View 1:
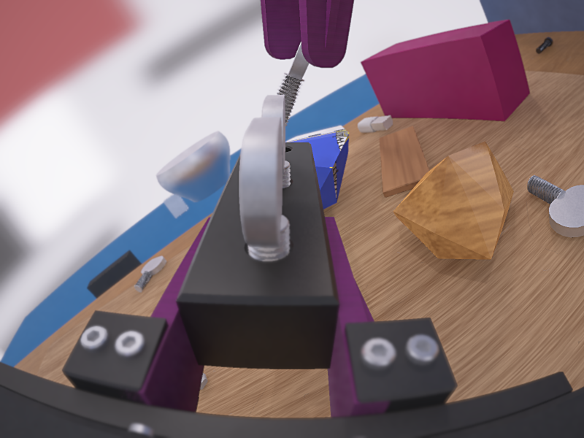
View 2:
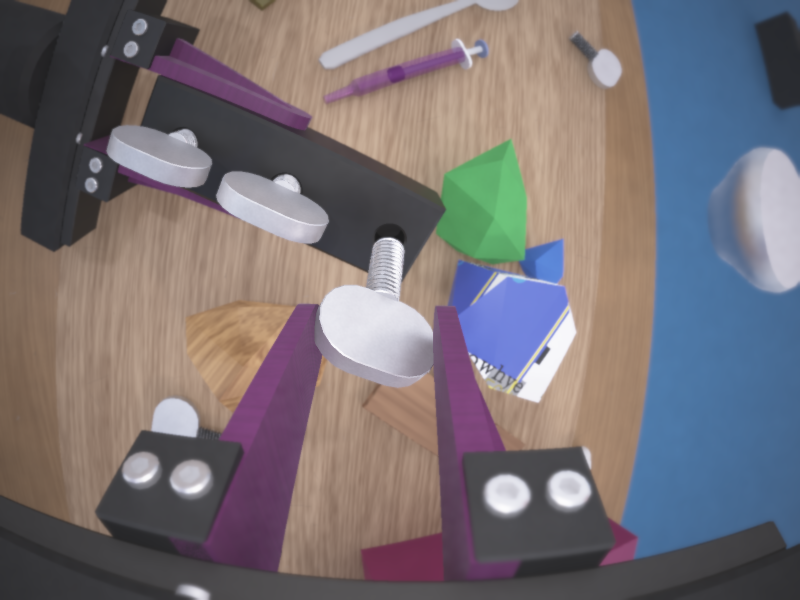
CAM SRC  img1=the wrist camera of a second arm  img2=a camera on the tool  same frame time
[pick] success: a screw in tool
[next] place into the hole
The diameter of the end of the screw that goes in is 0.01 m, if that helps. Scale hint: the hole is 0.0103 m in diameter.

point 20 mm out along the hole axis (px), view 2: (391, 264)
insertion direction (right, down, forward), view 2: [-0.06, -0.48, 0.87]
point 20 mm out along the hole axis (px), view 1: (279, 105)
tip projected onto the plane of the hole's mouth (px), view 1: (277, 149)
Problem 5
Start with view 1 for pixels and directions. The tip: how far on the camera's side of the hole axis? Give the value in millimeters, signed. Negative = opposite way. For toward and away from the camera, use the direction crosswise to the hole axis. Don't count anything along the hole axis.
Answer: 1
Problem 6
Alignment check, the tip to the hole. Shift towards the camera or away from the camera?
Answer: away
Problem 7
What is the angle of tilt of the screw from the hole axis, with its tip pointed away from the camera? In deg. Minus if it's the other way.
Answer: -2
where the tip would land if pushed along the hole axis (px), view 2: (387, 234)
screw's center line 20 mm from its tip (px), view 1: (292, 80)
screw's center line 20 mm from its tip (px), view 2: (381, 297)
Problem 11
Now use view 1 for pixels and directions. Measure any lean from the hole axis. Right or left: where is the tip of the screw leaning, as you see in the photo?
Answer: left
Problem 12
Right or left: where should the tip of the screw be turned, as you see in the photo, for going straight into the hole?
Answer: right
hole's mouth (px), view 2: (389, 239)
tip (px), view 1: (276, 122)
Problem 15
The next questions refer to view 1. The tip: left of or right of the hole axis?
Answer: left
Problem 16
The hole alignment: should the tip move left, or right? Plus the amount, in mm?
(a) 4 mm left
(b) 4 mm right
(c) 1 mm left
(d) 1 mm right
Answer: d
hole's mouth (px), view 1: (280, 148)
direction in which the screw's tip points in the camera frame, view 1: [-0.36, 0.83, 0.42]
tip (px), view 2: (388, 249)
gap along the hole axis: 13 mm
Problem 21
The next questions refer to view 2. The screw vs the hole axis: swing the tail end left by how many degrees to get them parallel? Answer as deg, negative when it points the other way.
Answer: -9
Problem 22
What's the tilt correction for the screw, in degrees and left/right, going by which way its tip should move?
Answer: 9° left
